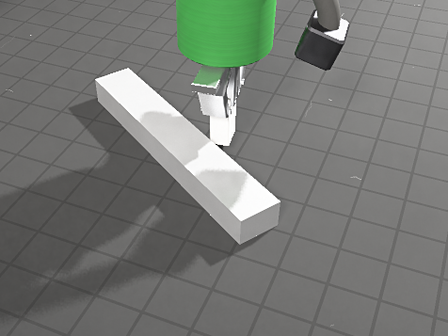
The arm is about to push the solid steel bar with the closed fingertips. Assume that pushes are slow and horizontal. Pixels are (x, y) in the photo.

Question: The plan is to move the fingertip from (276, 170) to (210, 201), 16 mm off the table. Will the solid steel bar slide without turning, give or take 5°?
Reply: No.
